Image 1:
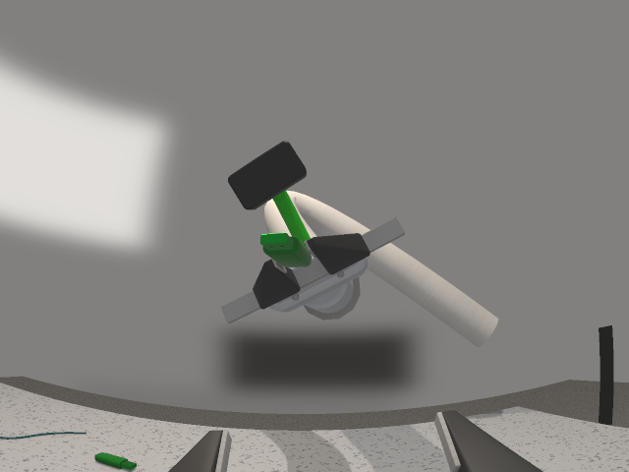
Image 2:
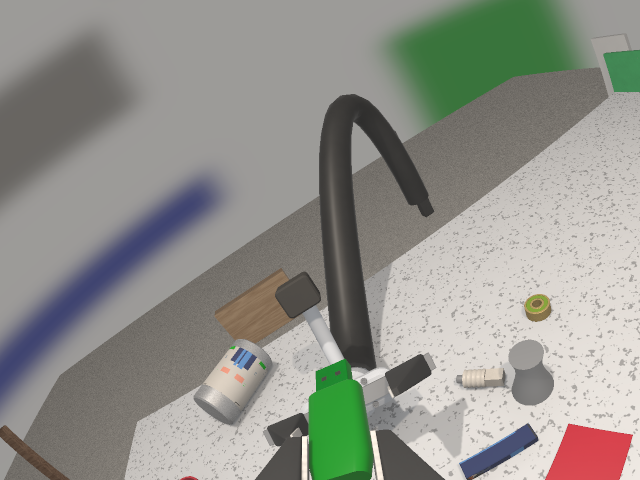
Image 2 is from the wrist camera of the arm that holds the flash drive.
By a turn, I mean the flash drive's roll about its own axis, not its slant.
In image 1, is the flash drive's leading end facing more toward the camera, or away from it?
toward
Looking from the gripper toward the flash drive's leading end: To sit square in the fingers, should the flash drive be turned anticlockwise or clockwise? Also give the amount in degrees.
25.4 degrees clockwise
